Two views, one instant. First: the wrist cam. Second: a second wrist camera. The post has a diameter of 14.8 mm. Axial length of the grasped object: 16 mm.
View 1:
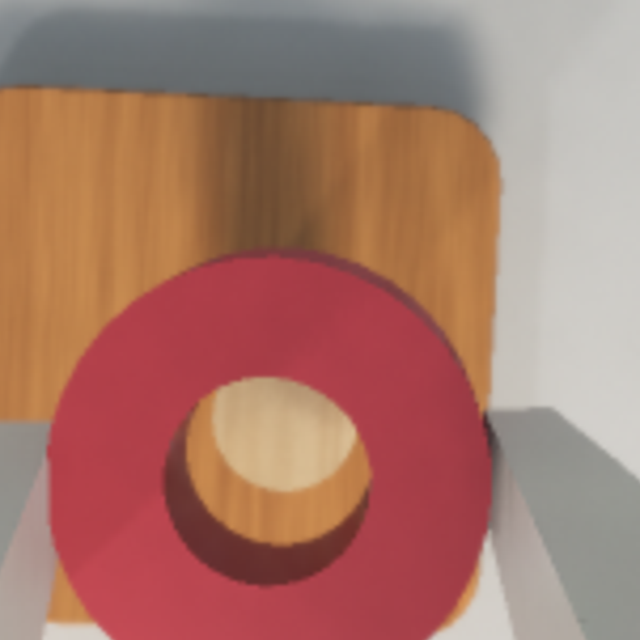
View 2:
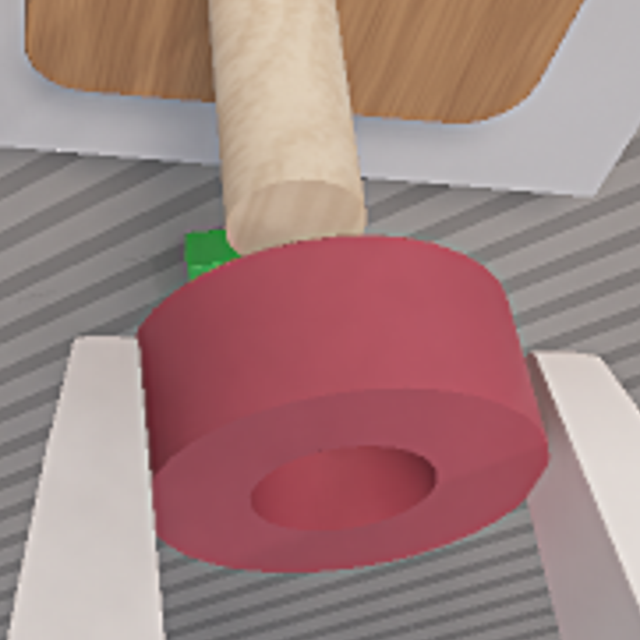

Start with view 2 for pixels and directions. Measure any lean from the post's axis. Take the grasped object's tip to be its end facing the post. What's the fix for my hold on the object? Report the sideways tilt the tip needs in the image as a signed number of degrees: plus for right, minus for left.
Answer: 3.7°
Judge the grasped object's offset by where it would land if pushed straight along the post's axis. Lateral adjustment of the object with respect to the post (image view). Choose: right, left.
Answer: Left
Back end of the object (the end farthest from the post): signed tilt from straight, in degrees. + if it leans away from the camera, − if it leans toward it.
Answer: 3.2°
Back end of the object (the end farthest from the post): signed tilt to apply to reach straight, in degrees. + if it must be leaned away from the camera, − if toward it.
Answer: -3.2°
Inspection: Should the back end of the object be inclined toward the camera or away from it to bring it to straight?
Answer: The back end should be inclined 3.2° toward the camera.
